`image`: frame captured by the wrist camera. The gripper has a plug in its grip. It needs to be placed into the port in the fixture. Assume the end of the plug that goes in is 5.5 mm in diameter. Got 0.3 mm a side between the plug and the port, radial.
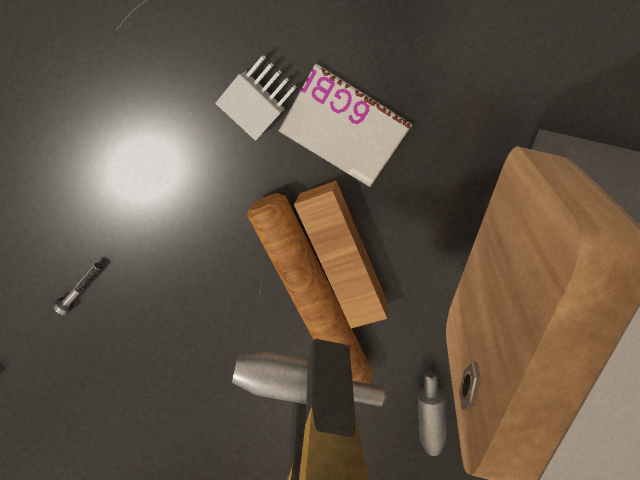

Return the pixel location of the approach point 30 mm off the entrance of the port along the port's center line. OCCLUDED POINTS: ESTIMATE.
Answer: [356, 357]
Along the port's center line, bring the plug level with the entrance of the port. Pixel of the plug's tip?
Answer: [451, 413]
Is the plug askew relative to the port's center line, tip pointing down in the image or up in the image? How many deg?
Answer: Up, 3°
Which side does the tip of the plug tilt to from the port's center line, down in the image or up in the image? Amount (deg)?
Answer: Up, 3°
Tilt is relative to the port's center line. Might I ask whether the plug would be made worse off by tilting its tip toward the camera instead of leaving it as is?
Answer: No
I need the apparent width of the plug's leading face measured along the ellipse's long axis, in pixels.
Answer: 14 px
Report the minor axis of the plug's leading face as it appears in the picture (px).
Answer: 4 px
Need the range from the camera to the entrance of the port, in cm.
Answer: 14.6 cm
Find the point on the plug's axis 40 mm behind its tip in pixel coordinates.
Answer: [243, 370]
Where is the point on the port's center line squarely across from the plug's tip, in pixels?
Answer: [395, 367]
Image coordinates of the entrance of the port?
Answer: [466, 385]
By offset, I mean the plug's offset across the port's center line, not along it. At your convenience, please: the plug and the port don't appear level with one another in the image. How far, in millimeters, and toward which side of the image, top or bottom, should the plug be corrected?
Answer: Toward the top, 8.3 mm
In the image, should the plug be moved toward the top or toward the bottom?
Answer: Top
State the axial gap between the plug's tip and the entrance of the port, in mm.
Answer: 19.1 mm
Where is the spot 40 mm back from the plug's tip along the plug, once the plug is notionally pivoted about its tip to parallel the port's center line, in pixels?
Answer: [246, 362]
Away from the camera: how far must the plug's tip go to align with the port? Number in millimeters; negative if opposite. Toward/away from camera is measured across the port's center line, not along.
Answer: -9.7
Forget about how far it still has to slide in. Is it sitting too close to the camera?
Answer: No
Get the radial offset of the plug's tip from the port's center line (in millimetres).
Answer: 12.8 mm
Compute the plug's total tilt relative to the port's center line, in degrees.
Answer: 9°
